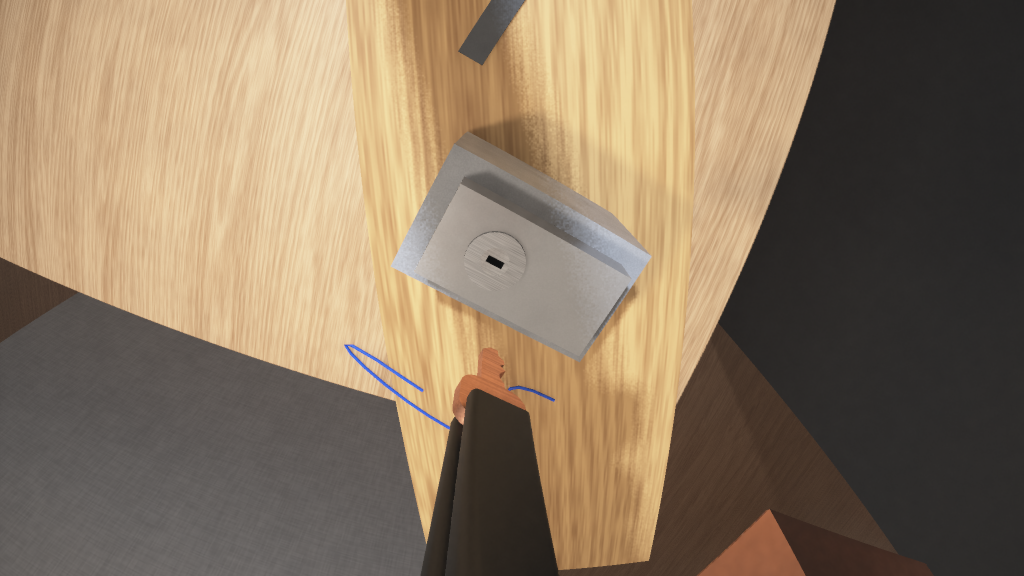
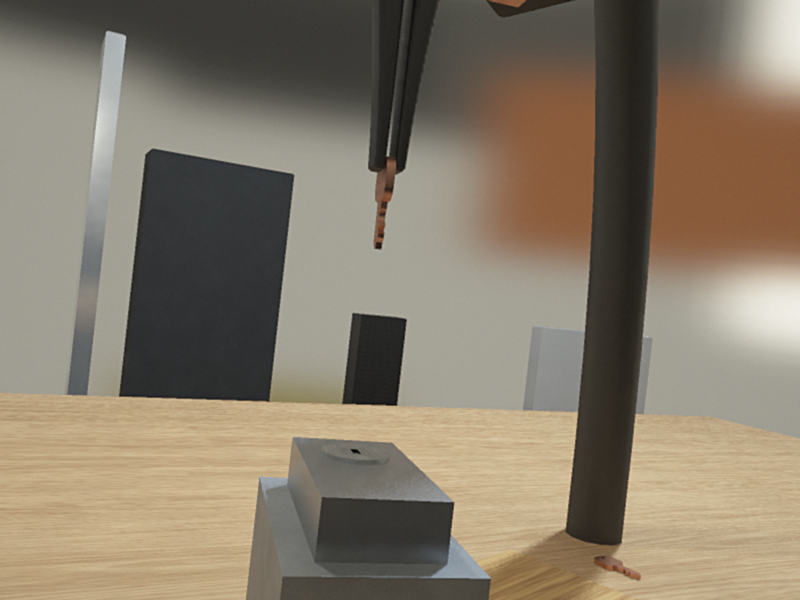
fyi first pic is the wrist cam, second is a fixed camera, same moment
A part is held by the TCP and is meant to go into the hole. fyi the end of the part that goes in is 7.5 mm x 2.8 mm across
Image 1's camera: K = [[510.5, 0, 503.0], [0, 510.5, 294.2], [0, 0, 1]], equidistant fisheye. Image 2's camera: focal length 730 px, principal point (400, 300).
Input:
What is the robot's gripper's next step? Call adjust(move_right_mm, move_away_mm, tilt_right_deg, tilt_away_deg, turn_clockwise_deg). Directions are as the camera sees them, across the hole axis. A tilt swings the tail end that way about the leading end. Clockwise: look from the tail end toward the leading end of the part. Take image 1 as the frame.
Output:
adjust(0.0, -0.2, 0, 0, 0)
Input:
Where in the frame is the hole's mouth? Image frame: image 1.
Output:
(495, 262)
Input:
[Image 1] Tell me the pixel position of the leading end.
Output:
(492, 352)
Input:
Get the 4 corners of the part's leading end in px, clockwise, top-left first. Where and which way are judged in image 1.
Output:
(491, 347), (497, 350), (493, 357), (486, 354)
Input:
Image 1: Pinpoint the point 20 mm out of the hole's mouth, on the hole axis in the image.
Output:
(494, 276)
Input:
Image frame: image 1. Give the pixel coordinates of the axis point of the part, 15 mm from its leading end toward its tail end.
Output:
(491, 378)
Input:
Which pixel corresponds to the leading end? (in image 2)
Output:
(377, 249)
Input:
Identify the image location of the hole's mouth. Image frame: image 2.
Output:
(355, 451)
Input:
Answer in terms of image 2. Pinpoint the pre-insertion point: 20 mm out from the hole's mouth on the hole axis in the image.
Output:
(360, 404)
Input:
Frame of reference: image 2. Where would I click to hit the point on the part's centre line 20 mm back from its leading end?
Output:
(382, 202)
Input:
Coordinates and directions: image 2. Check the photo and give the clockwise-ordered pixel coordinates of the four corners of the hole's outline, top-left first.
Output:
(349, 448), (357, 449), (361, 454), (353, 453)
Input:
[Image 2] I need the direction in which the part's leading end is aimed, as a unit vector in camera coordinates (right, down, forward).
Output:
[-0.11, 0.99, 0.02]
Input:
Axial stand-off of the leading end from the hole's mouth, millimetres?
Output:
86 mm
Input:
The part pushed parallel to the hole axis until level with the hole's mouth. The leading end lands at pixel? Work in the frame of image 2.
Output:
(354, 451)
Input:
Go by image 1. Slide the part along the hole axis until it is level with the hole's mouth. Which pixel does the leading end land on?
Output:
(494, 262)
